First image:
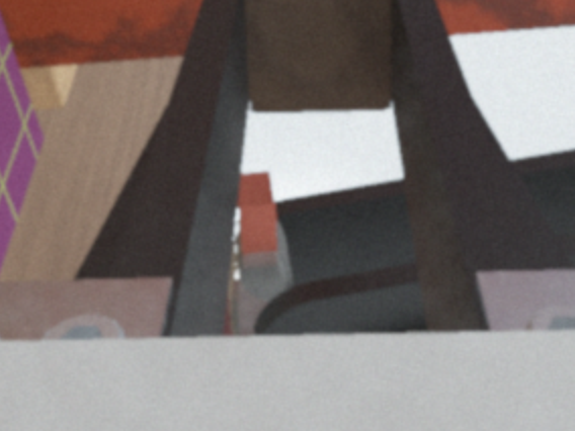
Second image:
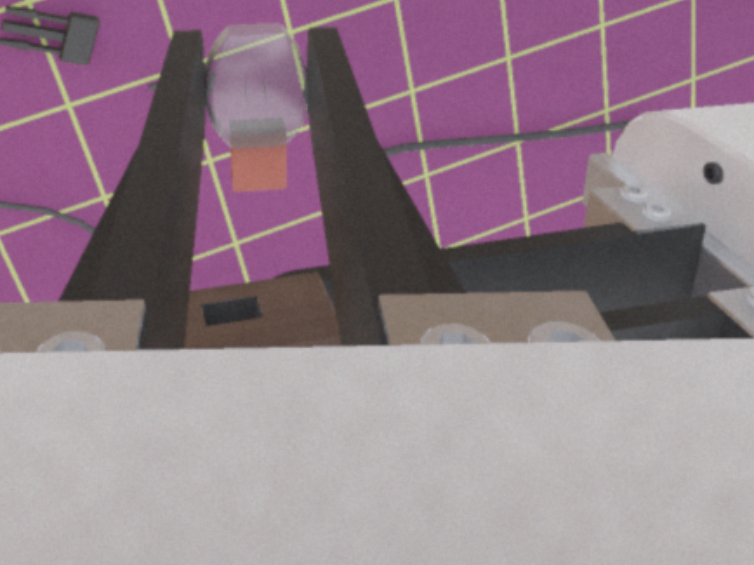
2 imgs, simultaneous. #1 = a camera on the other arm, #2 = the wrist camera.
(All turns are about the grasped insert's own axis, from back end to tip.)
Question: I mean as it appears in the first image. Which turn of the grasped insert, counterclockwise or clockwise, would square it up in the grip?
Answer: Counterclockwise
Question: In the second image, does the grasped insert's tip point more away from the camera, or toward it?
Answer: Away
